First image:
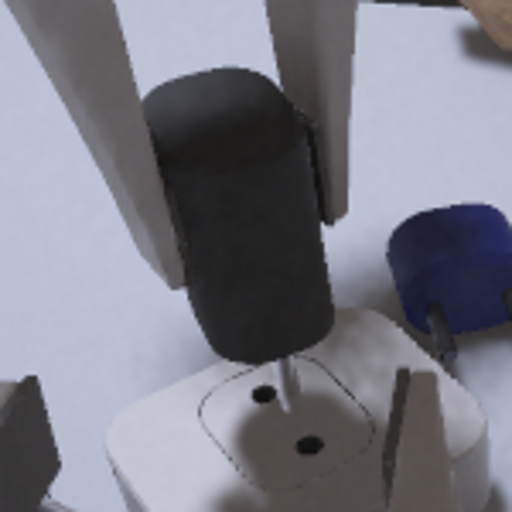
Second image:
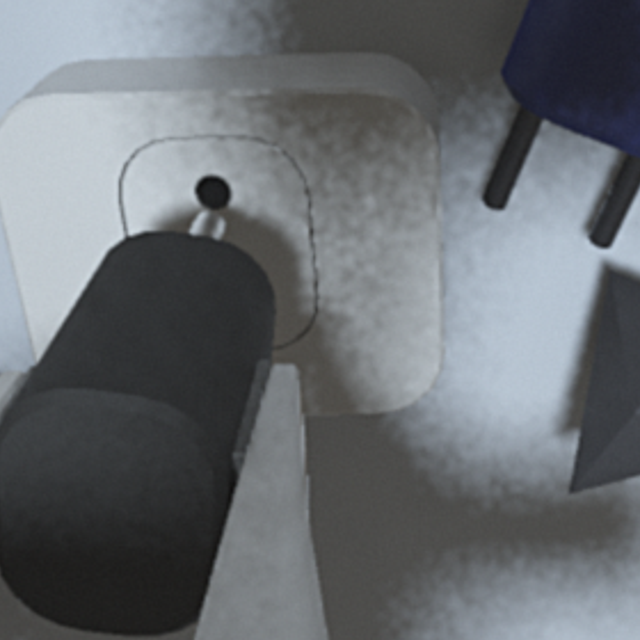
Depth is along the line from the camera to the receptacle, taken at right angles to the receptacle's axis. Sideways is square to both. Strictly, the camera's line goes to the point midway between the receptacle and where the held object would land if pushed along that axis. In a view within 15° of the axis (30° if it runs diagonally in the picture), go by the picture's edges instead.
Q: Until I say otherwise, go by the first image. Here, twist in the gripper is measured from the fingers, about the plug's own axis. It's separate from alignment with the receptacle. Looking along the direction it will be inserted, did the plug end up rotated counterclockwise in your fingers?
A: No

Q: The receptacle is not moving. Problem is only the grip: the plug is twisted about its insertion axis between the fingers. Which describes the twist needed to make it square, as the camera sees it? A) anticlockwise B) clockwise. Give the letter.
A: A

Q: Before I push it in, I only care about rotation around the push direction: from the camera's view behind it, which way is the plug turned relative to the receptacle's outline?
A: Clockwise
